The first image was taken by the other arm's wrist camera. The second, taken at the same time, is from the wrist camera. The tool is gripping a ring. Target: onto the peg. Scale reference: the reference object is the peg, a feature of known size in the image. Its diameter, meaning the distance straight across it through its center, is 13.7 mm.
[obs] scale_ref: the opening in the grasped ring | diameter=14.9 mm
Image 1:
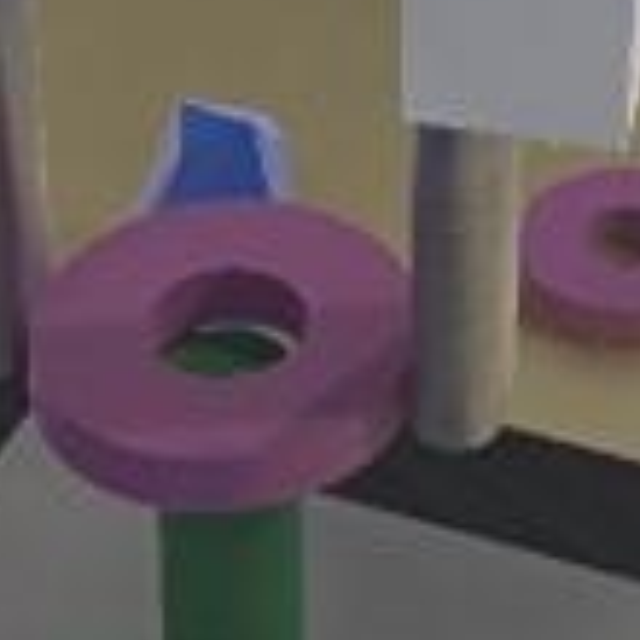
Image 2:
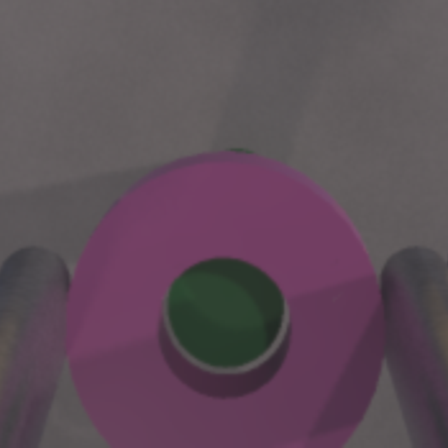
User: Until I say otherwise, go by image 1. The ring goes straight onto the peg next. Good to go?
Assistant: Yes. It's lined up and straight, so guide it straight on.
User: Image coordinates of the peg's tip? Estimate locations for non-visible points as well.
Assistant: (226, 378)
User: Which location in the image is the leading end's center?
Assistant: (227, 375)
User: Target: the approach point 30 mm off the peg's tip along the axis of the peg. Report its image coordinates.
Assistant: (218, 107)
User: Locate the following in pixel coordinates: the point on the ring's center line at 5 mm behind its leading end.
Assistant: (226, 332)
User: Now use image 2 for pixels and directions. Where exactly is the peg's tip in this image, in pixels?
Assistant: (225, 306)
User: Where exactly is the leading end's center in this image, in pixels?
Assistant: (226, 307)
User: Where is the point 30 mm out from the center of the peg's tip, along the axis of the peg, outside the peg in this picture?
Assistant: (213, 428)
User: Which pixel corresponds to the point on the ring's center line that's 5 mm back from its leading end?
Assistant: (224, 323)
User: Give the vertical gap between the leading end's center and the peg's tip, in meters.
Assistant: 0.0003
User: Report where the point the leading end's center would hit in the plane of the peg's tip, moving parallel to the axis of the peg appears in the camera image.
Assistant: (226, 306)
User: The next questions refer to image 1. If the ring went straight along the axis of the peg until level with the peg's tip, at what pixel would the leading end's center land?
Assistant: (227, 378)
